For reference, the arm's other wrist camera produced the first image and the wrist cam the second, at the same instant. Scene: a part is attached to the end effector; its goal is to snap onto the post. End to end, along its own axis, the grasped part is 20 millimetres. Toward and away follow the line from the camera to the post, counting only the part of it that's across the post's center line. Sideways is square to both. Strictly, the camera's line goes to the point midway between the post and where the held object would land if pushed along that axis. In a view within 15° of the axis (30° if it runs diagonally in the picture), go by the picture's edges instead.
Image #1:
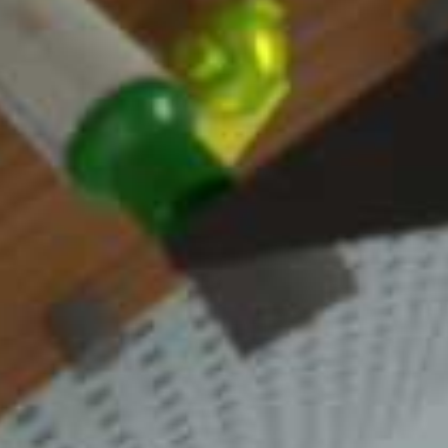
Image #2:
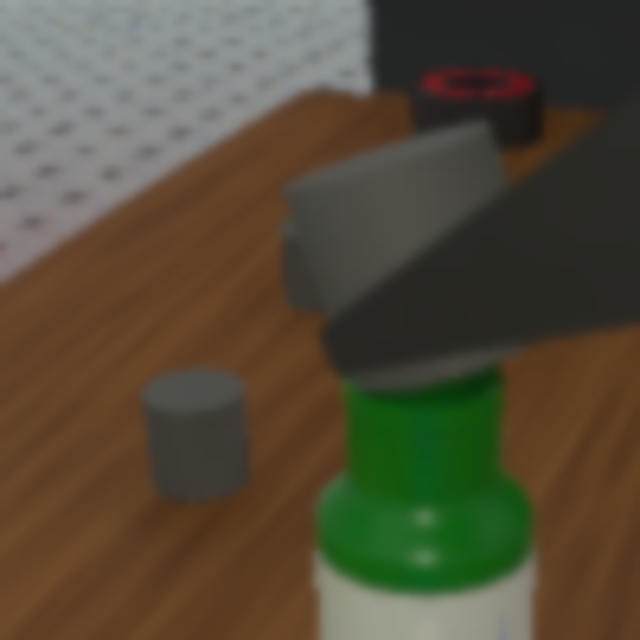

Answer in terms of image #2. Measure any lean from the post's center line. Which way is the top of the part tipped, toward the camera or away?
away
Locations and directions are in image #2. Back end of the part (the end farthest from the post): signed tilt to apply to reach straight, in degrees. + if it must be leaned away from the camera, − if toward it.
-11°
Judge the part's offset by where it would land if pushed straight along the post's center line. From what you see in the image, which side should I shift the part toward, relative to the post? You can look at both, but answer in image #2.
The left
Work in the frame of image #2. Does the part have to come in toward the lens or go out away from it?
out
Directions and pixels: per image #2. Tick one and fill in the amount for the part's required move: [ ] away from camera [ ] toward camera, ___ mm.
Away from camera, 3.3 mm
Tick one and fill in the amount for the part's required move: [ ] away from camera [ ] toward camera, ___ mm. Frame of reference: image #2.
Away from camera, 3.3 mm
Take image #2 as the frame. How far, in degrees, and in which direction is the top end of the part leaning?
17° to the left
